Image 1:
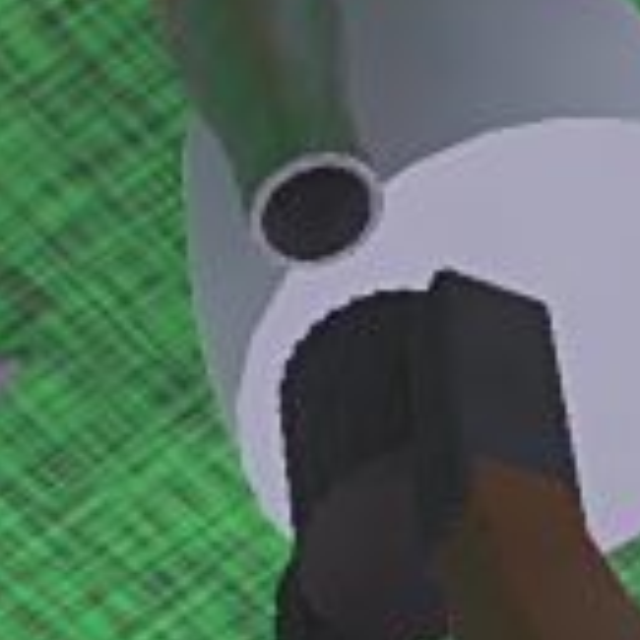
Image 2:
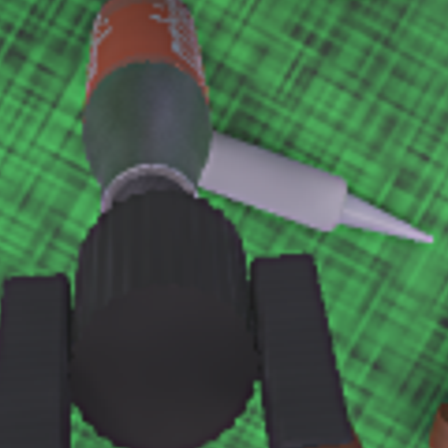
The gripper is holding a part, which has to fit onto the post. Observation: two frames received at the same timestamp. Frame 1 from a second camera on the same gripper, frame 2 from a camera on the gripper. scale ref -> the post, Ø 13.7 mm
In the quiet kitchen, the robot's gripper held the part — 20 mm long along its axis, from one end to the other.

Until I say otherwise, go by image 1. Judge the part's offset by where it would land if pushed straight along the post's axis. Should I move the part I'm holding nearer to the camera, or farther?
I should move it nearer.
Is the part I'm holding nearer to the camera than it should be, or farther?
It's farther than it should be.
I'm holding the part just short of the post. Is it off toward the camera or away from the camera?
It's off away from the camera.
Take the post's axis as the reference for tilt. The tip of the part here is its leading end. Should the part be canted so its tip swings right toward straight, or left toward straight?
Left
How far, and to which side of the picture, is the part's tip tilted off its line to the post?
5° to the right
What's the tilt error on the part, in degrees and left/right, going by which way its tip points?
5° right
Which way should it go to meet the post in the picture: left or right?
Left
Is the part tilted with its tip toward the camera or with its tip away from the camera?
It's tilted 5° with its tip away from the camera.
